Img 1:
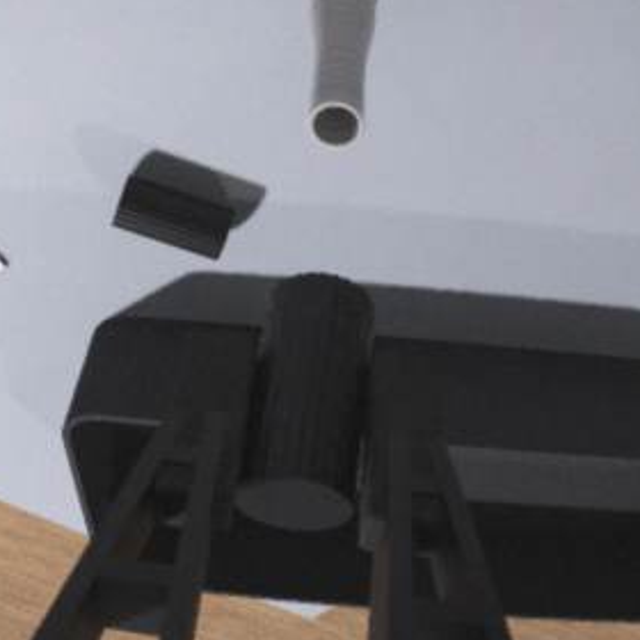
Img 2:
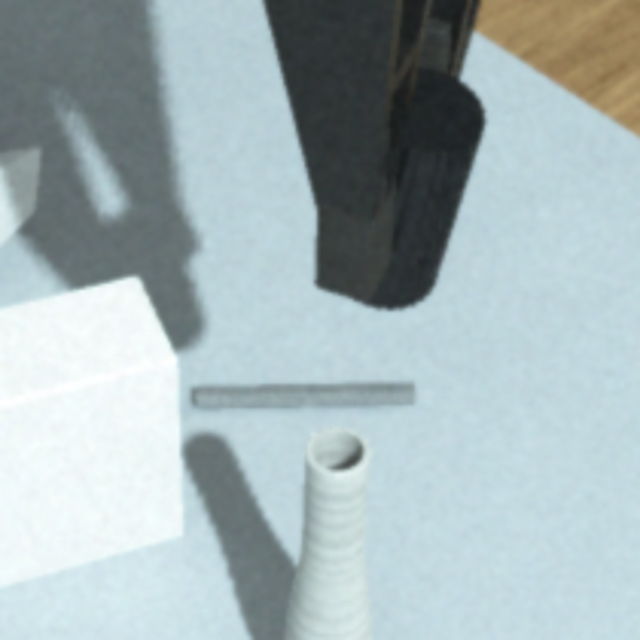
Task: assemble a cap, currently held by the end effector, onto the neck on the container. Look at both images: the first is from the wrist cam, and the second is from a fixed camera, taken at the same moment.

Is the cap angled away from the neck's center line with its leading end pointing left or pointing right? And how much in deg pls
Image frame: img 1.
3° right
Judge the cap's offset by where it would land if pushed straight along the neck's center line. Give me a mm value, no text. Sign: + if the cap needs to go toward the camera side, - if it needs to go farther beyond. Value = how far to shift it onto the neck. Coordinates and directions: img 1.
5
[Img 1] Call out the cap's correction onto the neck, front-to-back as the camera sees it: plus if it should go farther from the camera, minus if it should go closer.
-5 mm
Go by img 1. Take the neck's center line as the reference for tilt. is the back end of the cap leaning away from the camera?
yes
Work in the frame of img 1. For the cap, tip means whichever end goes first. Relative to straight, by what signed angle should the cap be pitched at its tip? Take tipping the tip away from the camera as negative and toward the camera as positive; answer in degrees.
-9°
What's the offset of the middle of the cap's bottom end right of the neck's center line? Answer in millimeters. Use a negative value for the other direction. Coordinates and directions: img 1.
0
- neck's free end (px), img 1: (335,126)
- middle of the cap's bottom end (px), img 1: (322,306)
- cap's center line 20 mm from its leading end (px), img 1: (304,426)
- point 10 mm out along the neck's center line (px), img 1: (333,157)
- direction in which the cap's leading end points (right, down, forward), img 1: [0.18, -0.83, 0.53]
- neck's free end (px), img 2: (337,450)
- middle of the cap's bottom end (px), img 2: (382,267)
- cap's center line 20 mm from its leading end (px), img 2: (410,170)
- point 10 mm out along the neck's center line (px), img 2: (339,406)
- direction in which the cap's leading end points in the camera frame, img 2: [-0.16, 0.65, 0.74]
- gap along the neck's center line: 41 mm
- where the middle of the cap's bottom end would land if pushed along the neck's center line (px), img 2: (369,460)
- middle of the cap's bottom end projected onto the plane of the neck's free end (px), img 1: (333,151)
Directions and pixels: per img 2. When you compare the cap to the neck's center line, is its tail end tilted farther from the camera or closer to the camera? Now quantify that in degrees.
5° closer
